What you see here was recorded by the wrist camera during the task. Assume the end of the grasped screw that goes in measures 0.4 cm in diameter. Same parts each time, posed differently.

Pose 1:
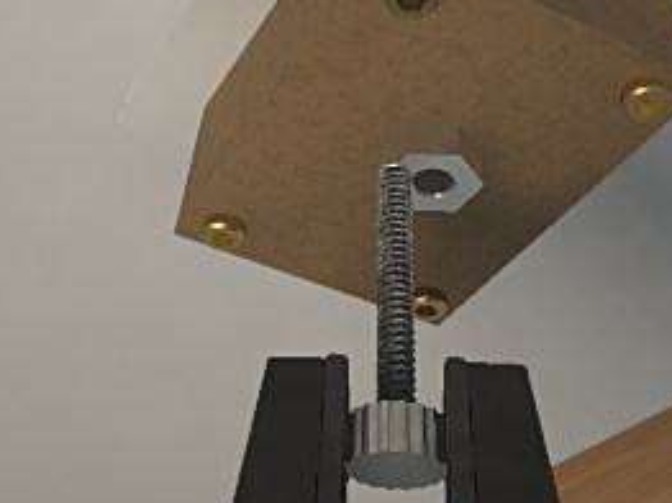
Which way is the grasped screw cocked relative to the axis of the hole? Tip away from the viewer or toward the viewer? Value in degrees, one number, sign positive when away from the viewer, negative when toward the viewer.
-4

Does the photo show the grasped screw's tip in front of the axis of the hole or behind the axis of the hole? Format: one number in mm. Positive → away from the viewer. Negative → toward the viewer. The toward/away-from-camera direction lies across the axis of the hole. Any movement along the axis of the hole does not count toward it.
-6.0

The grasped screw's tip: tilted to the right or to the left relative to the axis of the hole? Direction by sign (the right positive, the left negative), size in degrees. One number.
0

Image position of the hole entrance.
[432, 183]

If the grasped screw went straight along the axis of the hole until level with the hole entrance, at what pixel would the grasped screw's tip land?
[394, 151]

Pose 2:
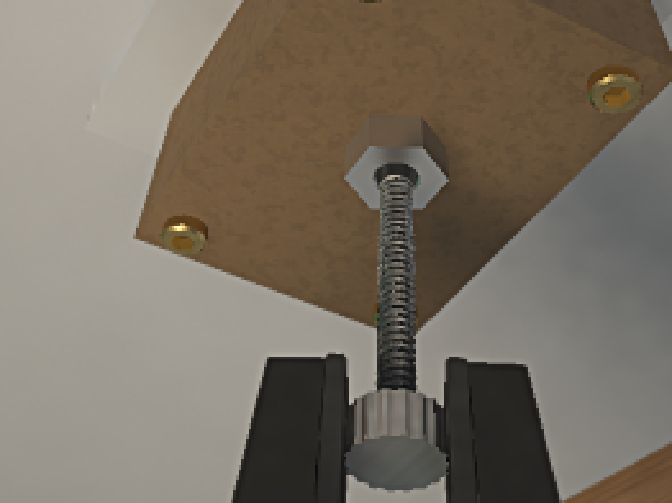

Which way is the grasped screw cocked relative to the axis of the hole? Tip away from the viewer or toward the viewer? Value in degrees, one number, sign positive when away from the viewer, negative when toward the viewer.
0

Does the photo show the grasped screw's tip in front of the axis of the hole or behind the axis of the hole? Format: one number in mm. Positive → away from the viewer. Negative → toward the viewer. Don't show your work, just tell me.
0.0

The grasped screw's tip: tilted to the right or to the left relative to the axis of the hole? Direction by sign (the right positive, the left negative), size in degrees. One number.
0

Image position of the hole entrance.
[396, 178]

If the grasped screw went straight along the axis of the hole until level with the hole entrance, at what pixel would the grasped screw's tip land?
[396, 178]

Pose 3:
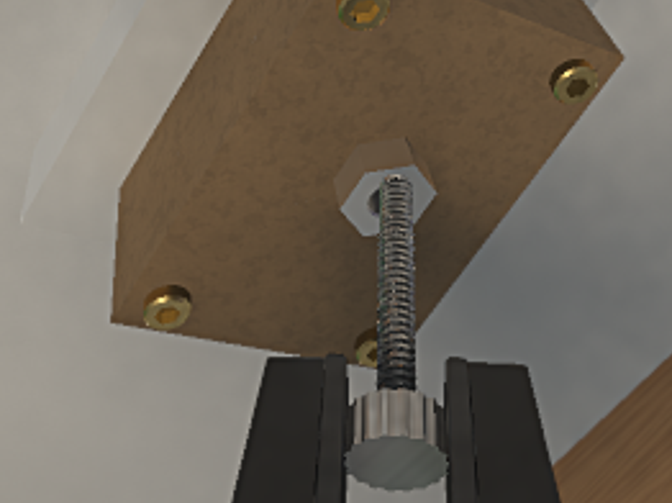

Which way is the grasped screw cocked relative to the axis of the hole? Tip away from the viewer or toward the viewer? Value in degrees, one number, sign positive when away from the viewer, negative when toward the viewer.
-1

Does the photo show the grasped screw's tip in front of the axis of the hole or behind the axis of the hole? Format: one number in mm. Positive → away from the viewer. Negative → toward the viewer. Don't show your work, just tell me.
-6.2

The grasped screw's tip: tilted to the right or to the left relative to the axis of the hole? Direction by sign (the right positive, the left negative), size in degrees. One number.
15

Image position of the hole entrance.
[388, 201]

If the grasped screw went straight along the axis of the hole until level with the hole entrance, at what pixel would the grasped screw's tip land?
[389, 163]

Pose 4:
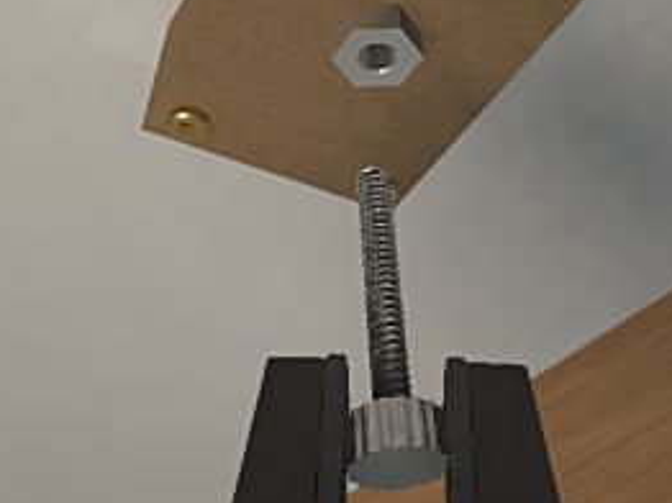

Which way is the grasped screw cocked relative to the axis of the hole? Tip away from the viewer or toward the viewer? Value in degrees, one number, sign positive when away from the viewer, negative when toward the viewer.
-3

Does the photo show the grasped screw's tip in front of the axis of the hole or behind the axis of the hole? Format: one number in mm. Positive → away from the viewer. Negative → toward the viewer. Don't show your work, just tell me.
0.7

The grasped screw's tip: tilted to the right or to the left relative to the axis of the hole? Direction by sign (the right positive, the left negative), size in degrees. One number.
-3

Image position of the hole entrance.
[377, 58]

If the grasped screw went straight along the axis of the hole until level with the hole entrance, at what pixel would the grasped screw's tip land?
[369, 62]

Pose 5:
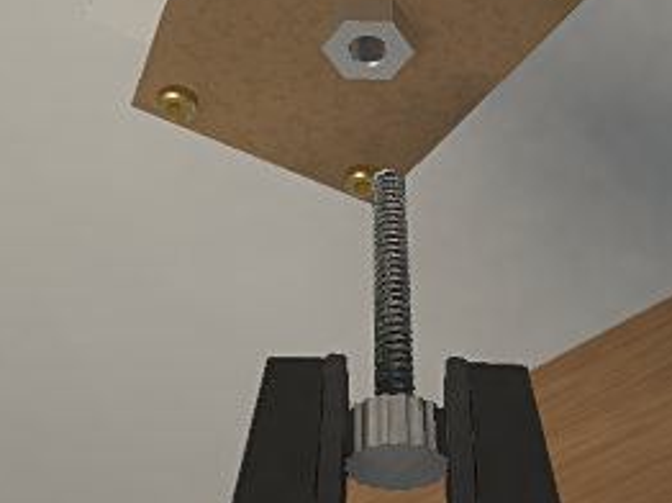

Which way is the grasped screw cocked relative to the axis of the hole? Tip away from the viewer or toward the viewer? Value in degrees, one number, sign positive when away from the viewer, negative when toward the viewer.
0

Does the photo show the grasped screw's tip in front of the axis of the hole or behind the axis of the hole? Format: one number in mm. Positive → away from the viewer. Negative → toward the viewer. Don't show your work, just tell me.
2.8

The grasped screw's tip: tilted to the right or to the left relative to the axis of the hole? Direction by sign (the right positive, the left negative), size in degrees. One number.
-2

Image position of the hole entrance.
[368, 50]

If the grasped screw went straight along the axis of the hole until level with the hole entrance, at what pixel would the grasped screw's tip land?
[389, 65]

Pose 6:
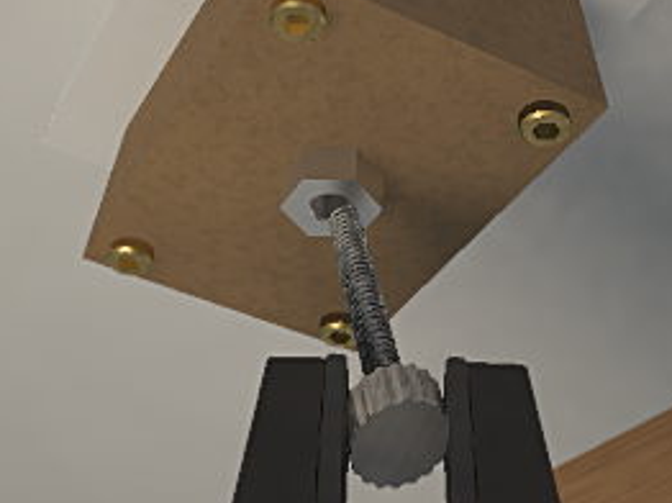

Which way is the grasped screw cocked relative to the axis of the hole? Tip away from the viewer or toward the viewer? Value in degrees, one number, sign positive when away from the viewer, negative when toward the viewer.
17

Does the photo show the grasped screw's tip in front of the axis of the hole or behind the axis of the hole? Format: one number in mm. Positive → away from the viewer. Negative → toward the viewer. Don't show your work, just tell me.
0.5

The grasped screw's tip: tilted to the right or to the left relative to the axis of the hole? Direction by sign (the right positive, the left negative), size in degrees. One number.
-13

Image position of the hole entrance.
[331, 208]

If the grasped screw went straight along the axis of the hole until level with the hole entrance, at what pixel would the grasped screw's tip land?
[344, 212]

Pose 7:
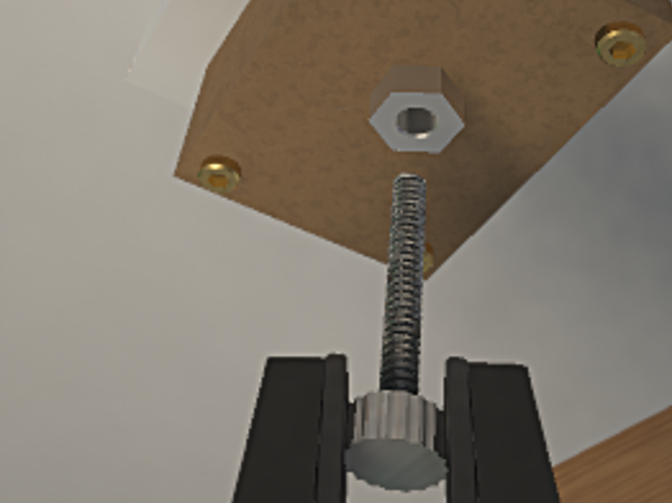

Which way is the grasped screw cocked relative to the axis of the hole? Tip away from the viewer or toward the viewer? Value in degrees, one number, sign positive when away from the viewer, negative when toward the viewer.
-1

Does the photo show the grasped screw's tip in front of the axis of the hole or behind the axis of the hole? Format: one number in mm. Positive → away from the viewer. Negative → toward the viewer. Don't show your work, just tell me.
-1.4

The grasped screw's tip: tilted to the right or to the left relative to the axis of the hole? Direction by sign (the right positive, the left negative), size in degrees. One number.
2

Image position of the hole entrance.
[416, 122]

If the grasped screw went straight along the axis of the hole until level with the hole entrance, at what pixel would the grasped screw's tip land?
[411, 114]

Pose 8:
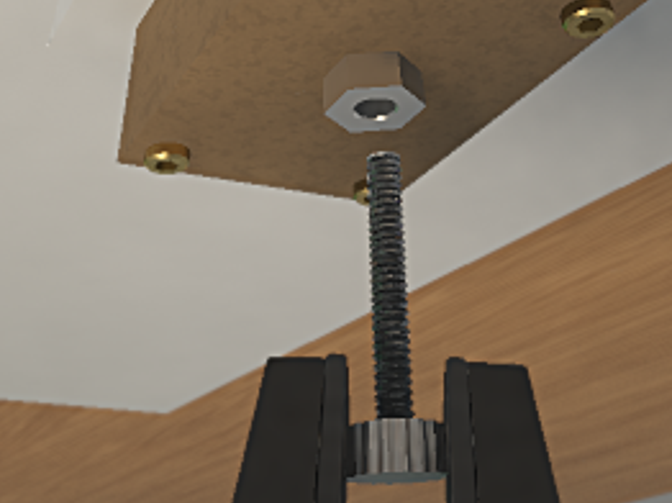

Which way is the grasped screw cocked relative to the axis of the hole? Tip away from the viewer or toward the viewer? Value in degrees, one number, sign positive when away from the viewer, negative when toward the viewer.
-3

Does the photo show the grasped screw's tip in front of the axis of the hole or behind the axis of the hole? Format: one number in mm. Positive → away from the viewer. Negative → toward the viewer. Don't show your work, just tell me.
-2.4

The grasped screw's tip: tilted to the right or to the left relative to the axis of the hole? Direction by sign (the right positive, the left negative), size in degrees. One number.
3

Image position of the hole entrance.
[375, 109]

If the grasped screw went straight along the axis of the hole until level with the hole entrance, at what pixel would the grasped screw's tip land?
[378, 99]
